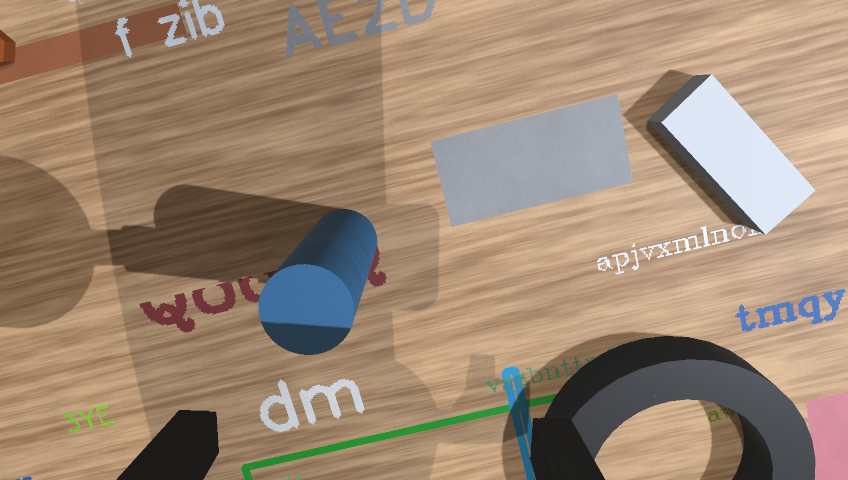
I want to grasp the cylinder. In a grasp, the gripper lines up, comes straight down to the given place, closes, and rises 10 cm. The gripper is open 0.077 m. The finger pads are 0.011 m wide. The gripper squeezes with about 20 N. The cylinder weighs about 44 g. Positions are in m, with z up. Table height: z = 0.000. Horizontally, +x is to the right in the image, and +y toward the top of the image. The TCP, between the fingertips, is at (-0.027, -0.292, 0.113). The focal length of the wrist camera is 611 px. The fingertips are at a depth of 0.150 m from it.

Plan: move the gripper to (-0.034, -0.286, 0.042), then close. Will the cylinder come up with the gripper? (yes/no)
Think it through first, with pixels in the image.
Open fingertips: (265, 310) and (480, 314)
Their height above the table: 0.042 m
Way in: clear.
The fingers overlap it by 0.042 m from their tips.
They only catch its edge, so the first finger pushes it aside.
Answer: no

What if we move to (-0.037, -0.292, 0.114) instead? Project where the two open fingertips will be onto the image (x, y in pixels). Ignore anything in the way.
(177, 433) and (492, 439)

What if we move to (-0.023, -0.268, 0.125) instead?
(212, 363) and (566, 370)

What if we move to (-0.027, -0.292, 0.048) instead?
(279, 331) and (500, 336)

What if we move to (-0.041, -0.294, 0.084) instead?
(203, 386) and (466, 391)
